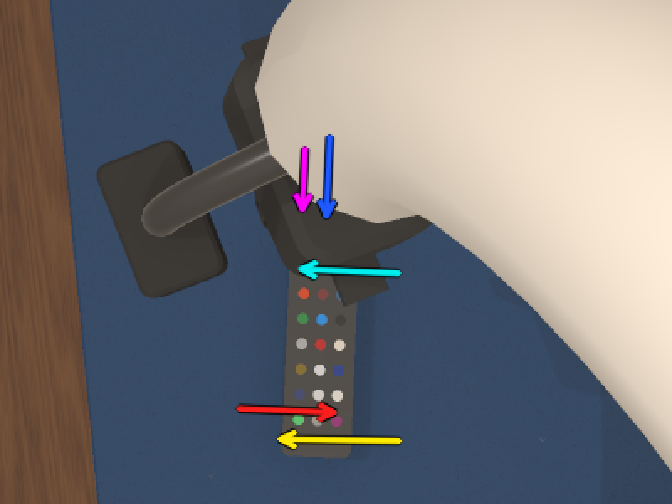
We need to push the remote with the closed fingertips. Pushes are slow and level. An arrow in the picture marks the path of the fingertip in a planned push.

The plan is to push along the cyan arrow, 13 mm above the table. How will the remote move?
It slides, and turns counterclockwise by about 25° (seen from above).
